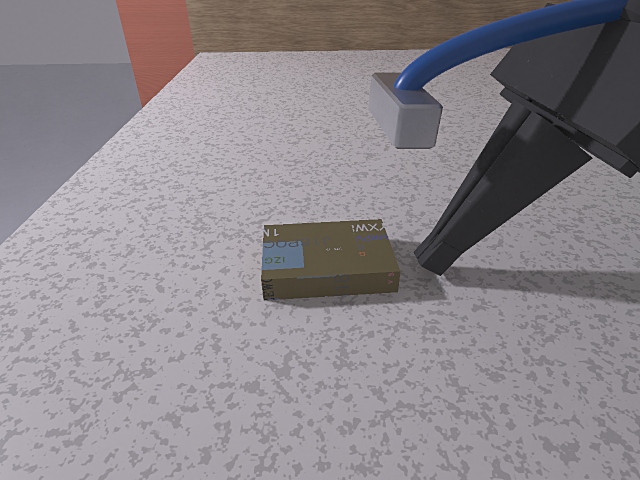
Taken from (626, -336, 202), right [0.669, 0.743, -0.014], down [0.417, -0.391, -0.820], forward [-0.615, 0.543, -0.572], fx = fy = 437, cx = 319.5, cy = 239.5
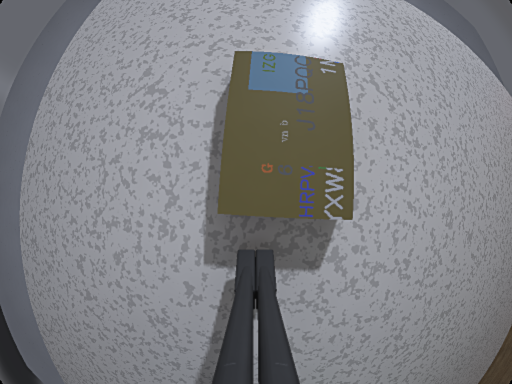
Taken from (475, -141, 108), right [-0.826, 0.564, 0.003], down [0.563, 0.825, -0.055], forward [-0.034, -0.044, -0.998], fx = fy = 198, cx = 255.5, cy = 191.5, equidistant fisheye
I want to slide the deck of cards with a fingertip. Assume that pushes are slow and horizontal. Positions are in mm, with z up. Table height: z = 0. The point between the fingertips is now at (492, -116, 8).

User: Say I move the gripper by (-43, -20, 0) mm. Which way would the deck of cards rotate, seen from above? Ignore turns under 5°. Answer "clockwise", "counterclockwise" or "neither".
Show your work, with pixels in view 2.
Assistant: The push goes from (255, 261) to (302, 183).
In view 2, it goes mostly up.
The center of mass is at (289, 129).
The push's line passes right of the center of mass.
Pushing up, right of the center of mass, turns it counterclockwise.
Answer: counterclockwise

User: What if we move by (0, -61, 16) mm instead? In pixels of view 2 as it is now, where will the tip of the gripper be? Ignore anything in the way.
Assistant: (179, 158)

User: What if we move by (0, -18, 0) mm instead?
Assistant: (235, 233)

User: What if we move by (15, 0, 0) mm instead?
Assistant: (232, 275)

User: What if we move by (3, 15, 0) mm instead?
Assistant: (265, 285)
